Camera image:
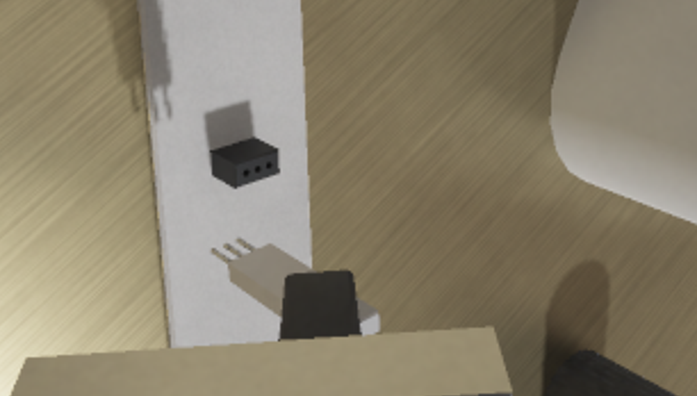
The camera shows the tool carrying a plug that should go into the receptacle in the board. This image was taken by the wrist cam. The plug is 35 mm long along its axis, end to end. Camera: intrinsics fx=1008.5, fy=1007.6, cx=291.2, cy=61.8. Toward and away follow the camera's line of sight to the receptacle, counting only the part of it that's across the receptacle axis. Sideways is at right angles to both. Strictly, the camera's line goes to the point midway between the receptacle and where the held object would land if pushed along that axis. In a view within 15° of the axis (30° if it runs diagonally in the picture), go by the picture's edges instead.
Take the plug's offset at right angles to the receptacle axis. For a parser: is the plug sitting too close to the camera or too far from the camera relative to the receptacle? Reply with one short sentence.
It is too close to the camera.
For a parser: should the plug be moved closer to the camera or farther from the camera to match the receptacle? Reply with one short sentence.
It should be moved farther from the camera.
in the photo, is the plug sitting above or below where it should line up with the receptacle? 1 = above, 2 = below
2
